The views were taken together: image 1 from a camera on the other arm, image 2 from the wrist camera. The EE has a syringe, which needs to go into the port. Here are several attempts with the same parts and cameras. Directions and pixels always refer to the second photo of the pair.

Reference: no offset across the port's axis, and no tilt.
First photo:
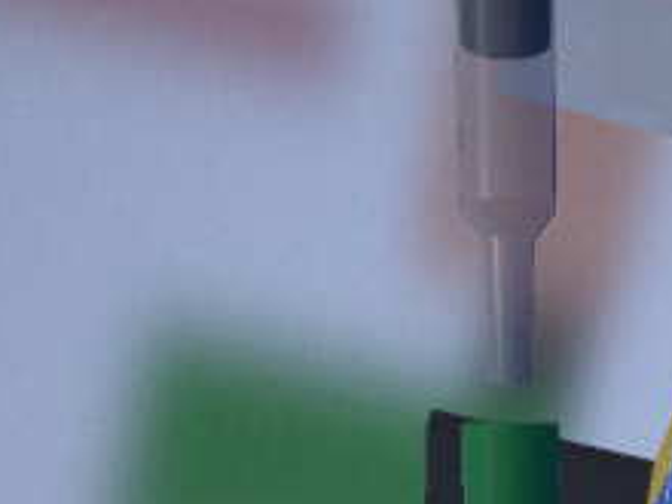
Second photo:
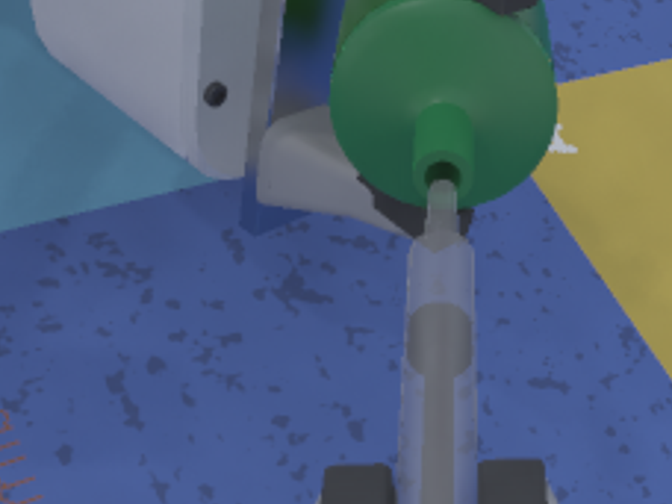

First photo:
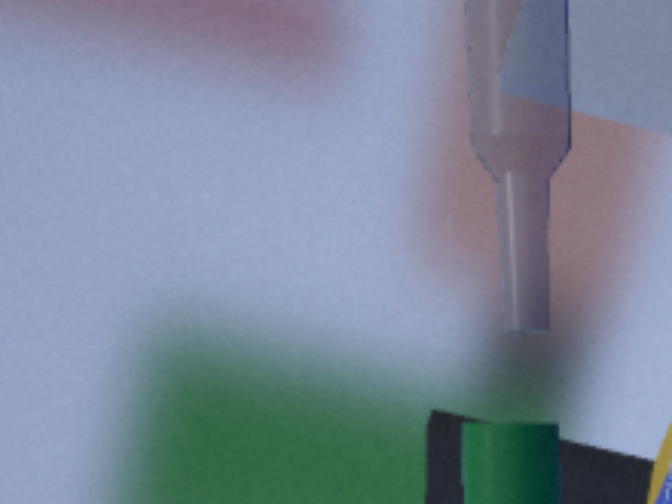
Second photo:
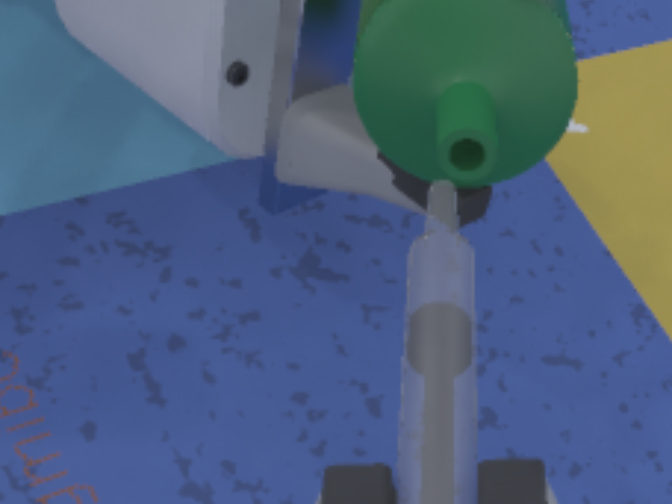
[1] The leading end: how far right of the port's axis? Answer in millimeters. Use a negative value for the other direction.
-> -4.0
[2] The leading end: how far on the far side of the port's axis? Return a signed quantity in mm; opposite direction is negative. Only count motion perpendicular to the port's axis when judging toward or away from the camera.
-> 1.0
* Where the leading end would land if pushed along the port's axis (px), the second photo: (443, 160)

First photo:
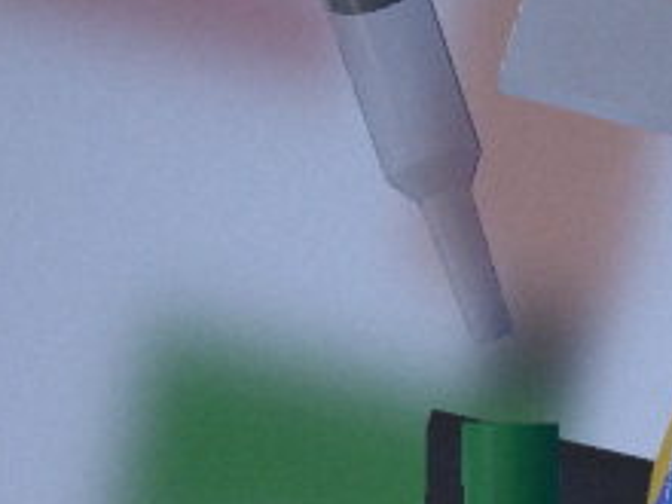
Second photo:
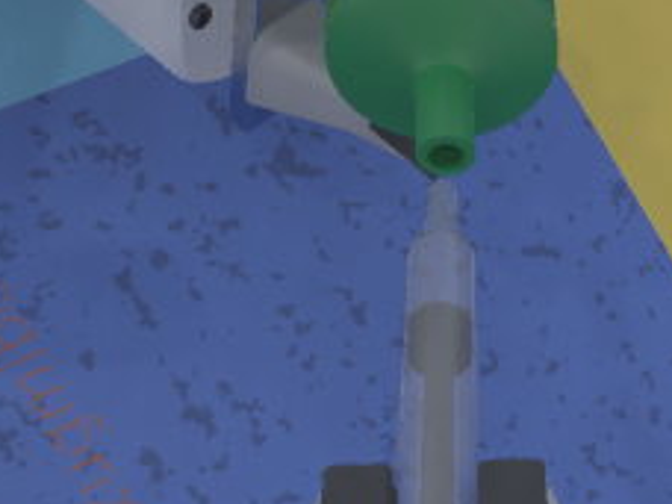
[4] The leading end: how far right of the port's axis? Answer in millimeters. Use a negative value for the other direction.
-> -0.7
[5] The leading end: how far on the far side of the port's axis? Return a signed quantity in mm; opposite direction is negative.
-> -1.7
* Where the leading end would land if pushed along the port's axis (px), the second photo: (441, 149)

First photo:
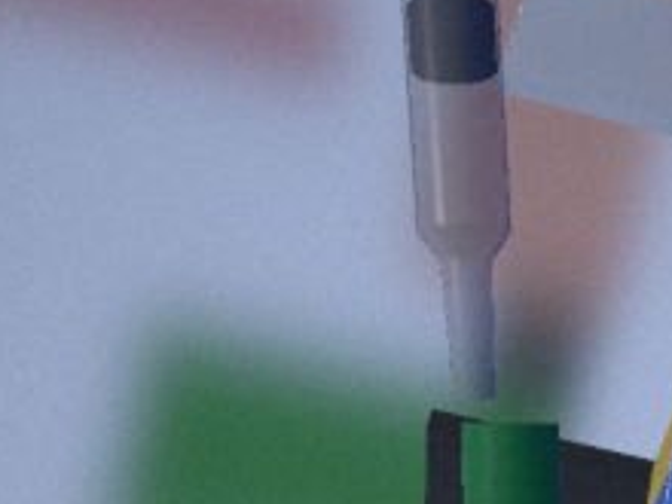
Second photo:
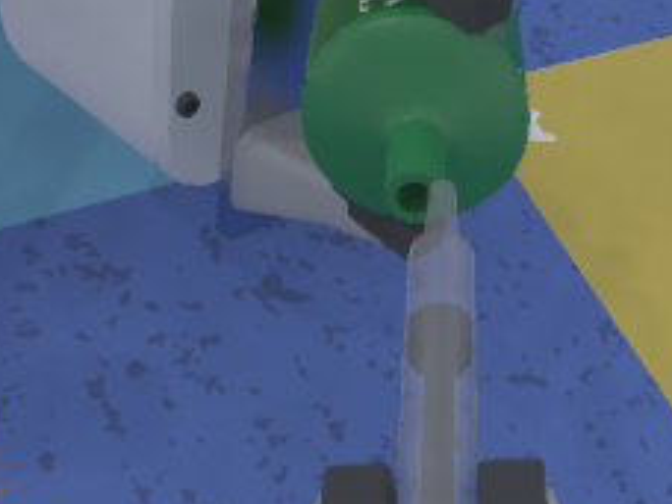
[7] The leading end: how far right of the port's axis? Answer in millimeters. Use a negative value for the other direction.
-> 4.5
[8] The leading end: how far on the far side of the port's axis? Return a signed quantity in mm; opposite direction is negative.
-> -3.2
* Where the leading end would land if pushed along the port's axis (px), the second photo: (442, 182)
